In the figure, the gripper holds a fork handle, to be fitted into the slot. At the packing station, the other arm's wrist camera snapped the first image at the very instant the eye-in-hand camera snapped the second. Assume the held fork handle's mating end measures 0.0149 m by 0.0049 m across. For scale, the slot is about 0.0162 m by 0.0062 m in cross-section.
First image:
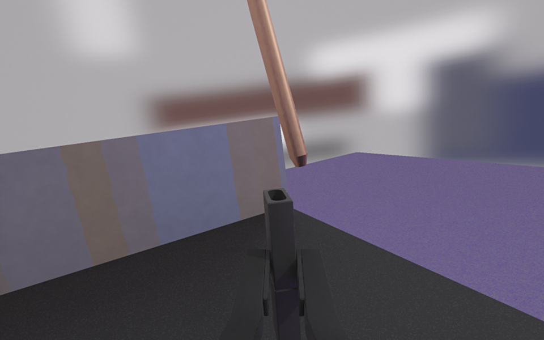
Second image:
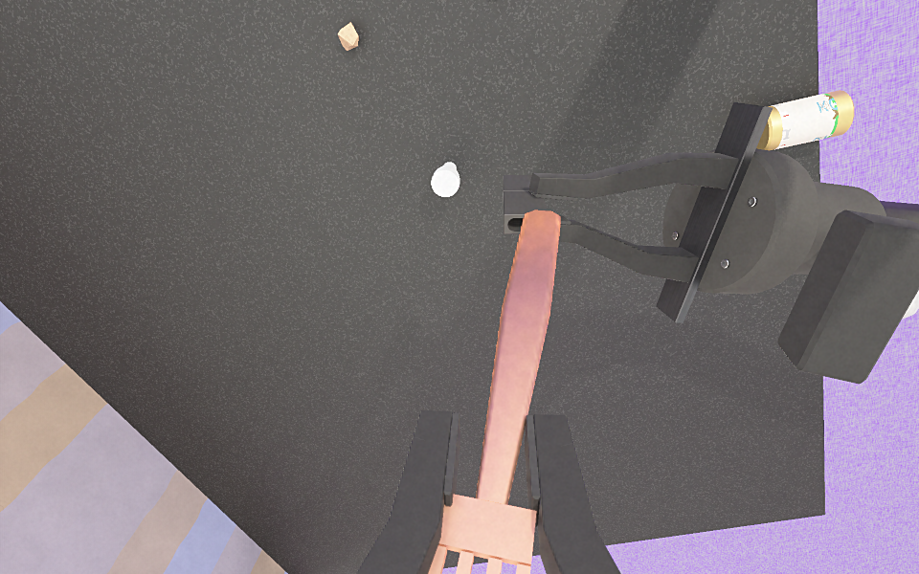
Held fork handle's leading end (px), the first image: [300, 166]
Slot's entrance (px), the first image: [276, 194]
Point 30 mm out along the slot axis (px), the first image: [271, 119]
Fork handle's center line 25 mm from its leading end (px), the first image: [283, 101]
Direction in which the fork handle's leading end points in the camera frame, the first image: [0.27, 0.96, 0.06]
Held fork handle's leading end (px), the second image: [543, 213]
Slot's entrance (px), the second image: [525, 224]
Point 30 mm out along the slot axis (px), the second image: [530, 252]
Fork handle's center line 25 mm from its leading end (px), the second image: [537, 247]
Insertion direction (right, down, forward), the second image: [0.07, -0.47, 0.88]
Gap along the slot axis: 12 mm
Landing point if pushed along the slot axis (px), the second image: [540, 204]
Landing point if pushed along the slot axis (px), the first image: [302, 196]

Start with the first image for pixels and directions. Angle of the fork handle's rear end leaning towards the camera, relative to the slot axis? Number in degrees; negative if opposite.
-7

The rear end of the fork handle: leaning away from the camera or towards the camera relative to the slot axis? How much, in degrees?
7 deg away

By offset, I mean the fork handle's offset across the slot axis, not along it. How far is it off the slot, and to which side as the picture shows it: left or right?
10 mm to the right

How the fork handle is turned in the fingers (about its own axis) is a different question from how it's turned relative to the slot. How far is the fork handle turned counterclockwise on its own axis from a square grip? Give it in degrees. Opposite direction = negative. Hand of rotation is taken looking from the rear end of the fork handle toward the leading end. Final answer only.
+1

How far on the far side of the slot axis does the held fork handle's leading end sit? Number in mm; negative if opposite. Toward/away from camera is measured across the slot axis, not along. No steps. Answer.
-4

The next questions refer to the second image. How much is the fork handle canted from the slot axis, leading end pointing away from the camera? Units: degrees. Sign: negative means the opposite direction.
-8

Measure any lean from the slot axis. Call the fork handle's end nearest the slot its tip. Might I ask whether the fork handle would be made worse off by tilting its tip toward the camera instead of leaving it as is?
Yes
